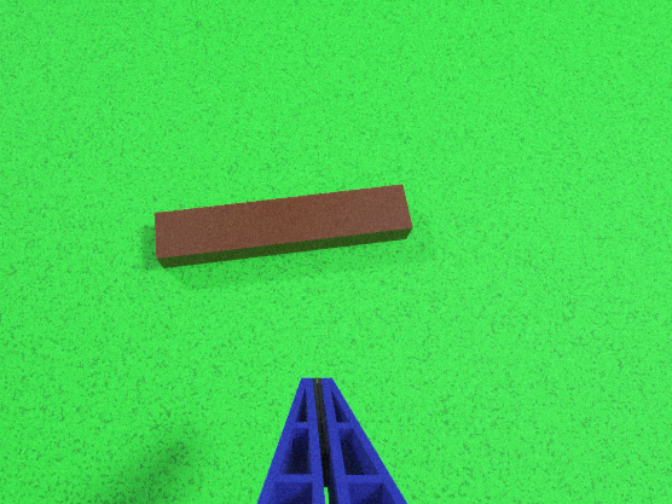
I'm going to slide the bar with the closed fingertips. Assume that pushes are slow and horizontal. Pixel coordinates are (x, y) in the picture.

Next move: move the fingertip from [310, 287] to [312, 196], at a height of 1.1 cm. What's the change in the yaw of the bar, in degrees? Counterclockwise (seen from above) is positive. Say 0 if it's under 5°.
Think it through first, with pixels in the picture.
In the picture, it goes mostly up.
The center of mass is at [283, 226].
The push's line passes right of the center of mass.
Pushing up, right of the center of mass, turns it counterclockwise.
Answer: 26
